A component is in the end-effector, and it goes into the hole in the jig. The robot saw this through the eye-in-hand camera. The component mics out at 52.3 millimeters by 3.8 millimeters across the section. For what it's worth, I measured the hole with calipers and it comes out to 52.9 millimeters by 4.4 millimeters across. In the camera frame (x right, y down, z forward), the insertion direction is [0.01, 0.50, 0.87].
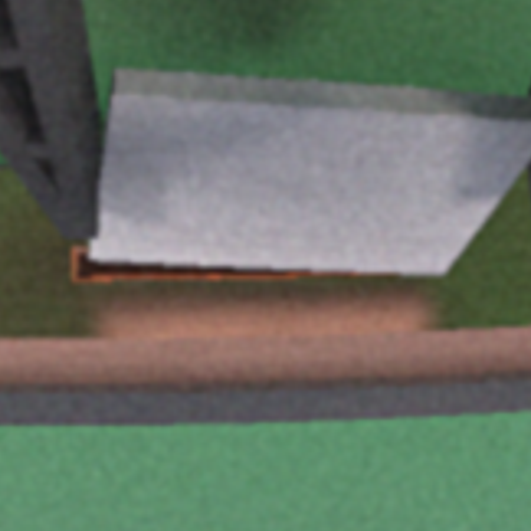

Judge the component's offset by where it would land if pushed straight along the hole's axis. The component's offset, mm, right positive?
3.2 mm

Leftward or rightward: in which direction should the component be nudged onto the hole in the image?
Leftward

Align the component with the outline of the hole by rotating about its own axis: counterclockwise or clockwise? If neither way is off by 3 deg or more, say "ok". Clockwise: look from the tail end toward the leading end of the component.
ok

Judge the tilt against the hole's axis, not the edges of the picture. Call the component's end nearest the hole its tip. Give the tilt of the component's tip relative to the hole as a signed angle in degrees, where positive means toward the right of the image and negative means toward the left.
-7.2°

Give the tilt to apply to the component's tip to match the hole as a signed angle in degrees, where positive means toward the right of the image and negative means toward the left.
+7.2°

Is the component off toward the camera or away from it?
toward

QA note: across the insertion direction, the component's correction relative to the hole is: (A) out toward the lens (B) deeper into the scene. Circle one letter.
B

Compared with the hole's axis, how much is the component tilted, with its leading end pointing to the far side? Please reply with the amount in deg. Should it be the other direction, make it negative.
-1.1

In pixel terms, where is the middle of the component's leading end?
(270, 256)

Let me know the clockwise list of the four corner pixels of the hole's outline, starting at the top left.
(75, 250), (417, 243), (420, 269), (75, 276)

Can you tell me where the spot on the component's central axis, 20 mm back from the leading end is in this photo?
(298, 194)

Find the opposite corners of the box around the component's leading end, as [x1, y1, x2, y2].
[89, 235, 442, 274]

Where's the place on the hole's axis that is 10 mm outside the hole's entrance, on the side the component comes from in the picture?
(251, 233)

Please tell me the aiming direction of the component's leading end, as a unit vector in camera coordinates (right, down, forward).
[-0.12, 0.50, 0.86]

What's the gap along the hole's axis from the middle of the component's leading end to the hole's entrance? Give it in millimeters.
9.0 mm

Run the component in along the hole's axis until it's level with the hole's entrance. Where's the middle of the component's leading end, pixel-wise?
(267, 280)
